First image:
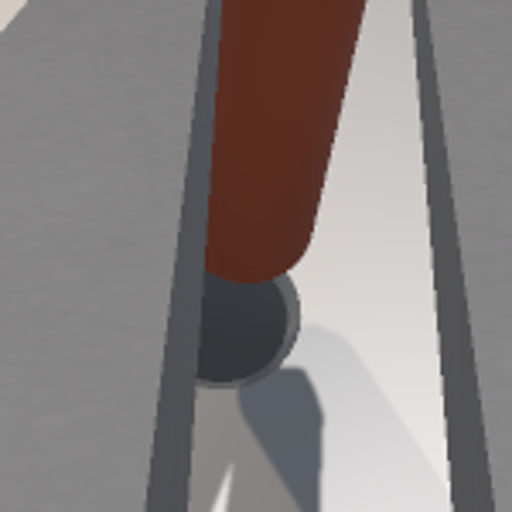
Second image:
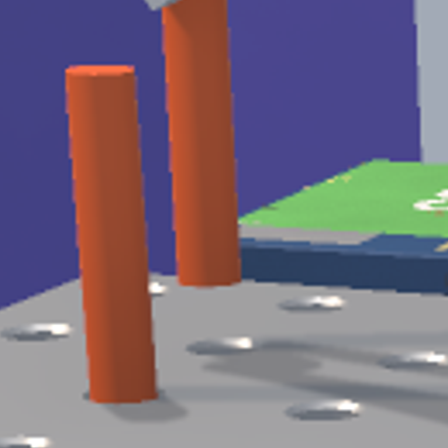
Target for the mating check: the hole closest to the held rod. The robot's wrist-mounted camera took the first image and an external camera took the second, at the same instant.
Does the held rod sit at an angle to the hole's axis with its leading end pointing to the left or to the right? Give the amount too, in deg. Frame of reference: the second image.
Left, 1 degree

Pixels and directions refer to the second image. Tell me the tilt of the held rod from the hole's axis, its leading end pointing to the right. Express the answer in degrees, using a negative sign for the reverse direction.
-1

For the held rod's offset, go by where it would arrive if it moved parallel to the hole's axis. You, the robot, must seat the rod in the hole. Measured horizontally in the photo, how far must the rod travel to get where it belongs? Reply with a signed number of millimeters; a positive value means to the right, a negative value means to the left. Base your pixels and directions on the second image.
+1.6 mm

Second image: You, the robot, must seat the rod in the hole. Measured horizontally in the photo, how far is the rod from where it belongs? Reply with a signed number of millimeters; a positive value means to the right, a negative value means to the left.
-1.6 mm

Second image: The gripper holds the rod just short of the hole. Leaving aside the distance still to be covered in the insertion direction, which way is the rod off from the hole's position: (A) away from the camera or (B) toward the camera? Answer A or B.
A

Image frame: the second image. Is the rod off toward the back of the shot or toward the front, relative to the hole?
Toward the back

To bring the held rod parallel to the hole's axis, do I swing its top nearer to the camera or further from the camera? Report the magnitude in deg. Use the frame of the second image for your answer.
Nearer, 3 degrees
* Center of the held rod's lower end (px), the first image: (245, 221)
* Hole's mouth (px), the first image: (221, 313)
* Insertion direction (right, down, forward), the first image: [-0.08, 0.59, 0.81]
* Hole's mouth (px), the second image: (223, 347)
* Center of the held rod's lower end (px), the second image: (209, 282)
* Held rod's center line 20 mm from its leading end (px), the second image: (202, 157)
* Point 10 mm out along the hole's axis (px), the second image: (219, 286)
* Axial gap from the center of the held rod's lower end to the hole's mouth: 10.1 mm
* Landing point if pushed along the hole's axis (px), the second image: (213, 343)
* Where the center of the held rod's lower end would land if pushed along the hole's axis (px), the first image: (241, 279)

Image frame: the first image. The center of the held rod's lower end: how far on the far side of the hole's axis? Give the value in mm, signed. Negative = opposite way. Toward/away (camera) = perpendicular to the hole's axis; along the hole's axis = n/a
+3.0

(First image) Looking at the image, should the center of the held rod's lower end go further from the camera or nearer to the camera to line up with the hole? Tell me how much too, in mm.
Nearer, 3.0 mm
